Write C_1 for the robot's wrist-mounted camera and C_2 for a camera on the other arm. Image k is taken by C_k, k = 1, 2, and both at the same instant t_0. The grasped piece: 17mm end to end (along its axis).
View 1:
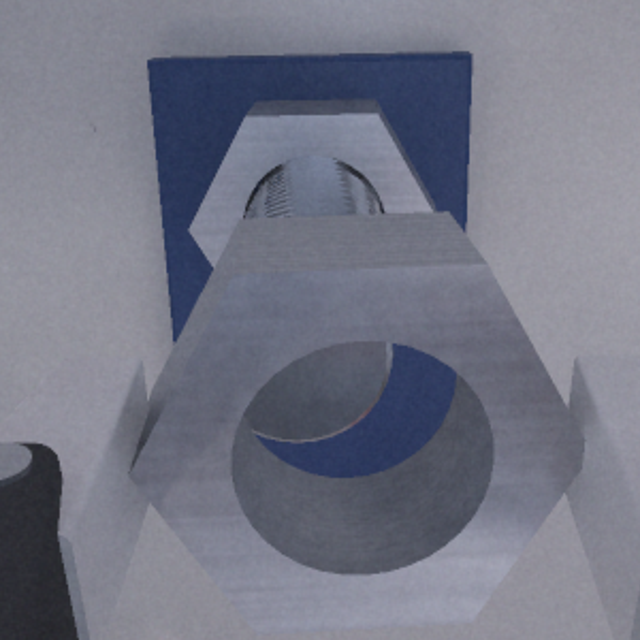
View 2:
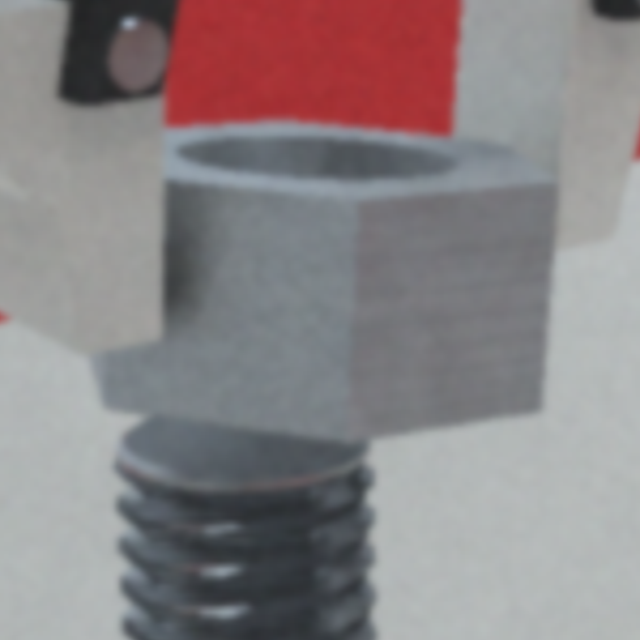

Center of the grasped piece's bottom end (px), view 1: (347, 381)
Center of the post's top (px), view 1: (294, 357)
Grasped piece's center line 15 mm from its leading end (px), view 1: (361, 453)
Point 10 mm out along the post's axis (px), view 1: (287, 398)
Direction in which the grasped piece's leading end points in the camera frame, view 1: [-0.07, -0.41, 0.91]
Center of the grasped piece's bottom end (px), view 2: (306, 382)
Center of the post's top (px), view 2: (243, 436)
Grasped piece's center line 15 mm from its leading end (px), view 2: (315, 184)
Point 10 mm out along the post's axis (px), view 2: (239, 306)
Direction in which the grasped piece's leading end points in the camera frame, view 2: [-0.04, 0.96, 0.29]
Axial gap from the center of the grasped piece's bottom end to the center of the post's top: 3.4 mm
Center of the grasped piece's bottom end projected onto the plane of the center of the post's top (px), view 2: (307, 425)
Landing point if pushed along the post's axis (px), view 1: (347, 367)

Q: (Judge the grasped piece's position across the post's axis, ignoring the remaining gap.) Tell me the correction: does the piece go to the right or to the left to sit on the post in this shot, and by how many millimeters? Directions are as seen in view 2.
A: To the left, 4.8 millimeters

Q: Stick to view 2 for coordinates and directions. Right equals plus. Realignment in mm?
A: -4.8 mm

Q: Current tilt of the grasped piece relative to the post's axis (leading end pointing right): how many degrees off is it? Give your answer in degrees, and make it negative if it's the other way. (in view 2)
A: -4

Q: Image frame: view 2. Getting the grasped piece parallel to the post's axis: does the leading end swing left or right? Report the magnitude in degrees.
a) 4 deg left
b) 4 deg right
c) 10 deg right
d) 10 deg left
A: b

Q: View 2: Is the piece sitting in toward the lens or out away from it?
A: out
